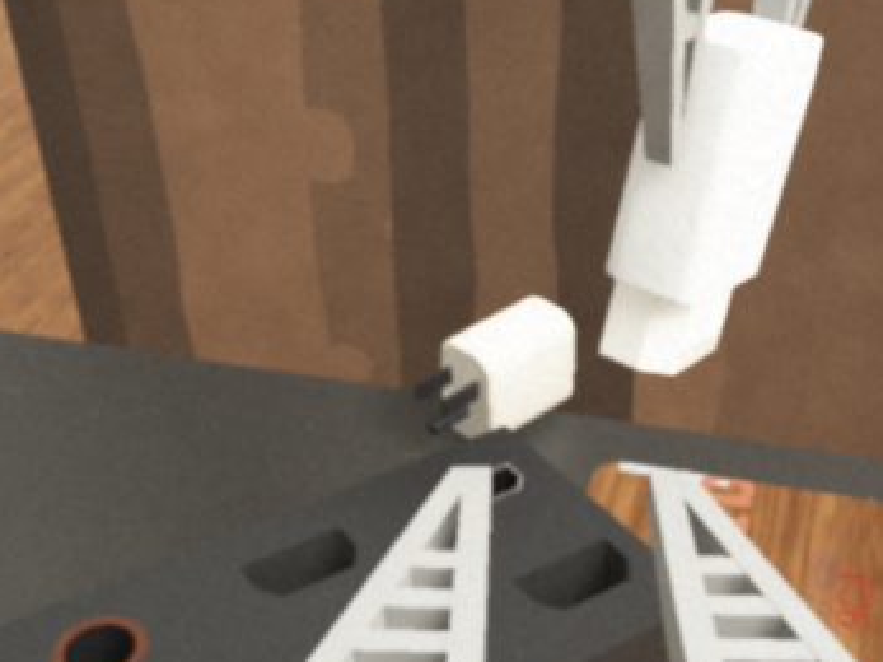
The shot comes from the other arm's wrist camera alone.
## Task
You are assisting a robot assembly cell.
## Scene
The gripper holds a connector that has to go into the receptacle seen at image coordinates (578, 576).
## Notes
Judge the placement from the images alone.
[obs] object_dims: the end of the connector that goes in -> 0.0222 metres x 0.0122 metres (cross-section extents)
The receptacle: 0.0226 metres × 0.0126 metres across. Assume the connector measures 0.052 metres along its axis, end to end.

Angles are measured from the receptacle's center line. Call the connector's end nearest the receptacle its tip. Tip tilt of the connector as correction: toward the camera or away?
As correction, the tip should be tilted 8° away from the camera.
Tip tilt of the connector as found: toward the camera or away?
As found, the tip is tilted 8° toward the camera.
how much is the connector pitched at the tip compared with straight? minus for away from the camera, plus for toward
+8°
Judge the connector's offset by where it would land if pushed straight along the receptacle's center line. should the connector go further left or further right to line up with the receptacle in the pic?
further left
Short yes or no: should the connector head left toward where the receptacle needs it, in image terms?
Yes
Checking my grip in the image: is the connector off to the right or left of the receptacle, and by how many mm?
Right, 12.3 mm
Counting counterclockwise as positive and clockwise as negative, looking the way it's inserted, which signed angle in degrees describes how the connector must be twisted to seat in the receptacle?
-21°
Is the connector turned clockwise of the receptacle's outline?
No.
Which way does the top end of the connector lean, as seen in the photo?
Right
